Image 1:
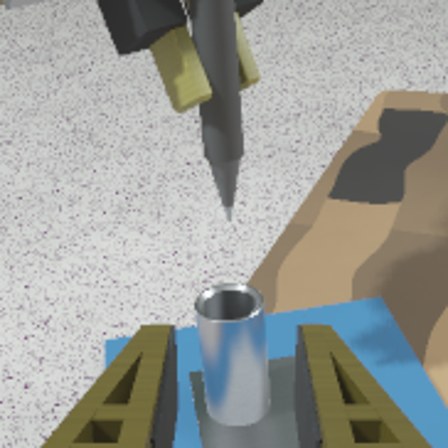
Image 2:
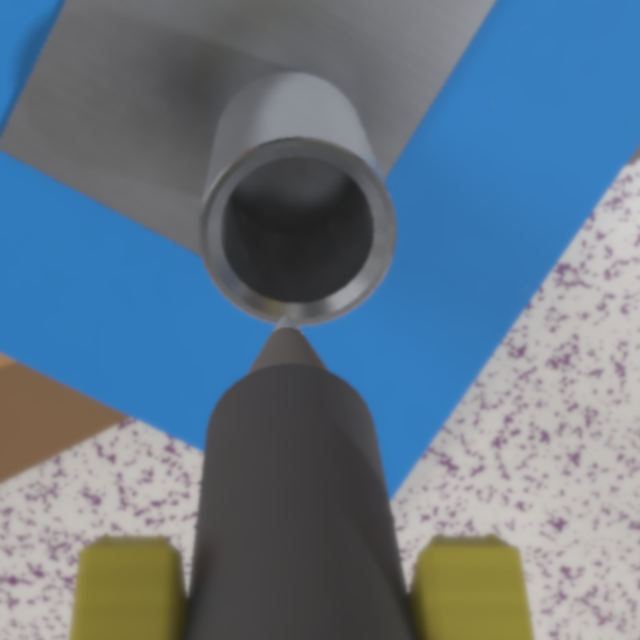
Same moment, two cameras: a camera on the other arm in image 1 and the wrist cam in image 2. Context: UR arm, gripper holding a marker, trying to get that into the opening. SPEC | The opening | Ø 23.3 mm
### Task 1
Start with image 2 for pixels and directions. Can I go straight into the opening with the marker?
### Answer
Yes. It's lined up and straight, so guide it straight in.
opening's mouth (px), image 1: (229, 301)
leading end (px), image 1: (229, 220)
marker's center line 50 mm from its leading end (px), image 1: (219, 99)
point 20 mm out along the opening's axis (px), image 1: (225, 261)
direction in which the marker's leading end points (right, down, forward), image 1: [0.07, 0.84, 0.54]
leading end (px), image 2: (286, 322)
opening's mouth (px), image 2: (297, 235)
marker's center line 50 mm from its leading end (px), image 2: (296, 581)
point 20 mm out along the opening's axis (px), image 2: (301, 281)
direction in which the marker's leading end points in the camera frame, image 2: [0.00, -0.37, 0.93]
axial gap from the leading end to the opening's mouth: 38.8 mm
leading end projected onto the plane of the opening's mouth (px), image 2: (281, 224)
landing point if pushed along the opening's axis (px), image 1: (236, 300)
